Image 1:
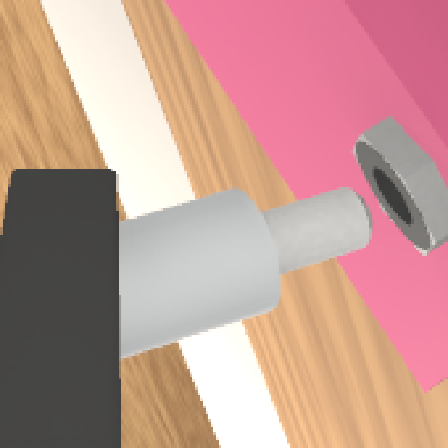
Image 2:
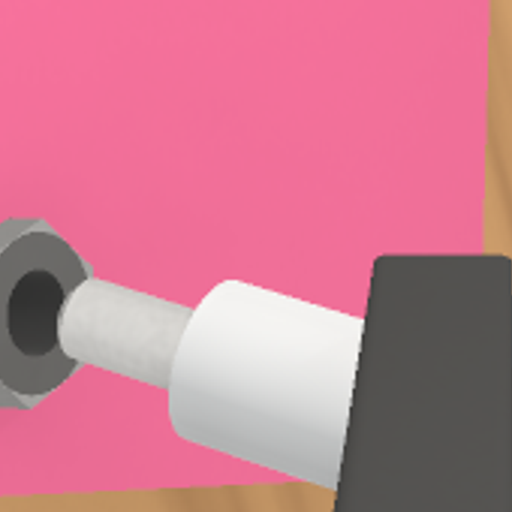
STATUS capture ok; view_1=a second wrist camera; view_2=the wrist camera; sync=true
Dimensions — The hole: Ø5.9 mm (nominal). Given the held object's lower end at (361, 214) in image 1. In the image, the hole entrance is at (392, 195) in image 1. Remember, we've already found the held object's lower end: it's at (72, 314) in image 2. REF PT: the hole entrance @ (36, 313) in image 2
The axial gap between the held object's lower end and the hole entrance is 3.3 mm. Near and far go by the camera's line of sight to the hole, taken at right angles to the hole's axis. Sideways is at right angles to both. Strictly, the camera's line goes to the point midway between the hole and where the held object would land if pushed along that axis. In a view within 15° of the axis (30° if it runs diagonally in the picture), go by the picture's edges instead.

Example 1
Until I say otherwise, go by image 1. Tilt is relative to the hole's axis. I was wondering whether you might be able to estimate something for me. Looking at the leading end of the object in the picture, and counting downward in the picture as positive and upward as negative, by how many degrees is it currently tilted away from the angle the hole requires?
+13.5°
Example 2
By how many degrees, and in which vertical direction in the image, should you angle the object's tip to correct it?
13.5° up
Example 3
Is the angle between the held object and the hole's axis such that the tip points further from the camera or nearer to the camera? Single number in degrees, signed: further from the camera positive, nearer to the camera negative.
13.0
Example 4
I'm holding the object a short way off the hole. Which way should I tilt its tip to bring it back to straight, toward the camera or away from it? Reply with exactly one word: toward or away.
toward
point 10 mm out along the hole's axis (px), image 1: (299, 255)
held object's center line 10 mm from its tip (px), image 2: (199, 355)
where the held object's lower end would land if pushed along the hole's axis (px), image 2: (36, 313)
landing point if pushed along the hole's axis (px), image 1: (392, 195)
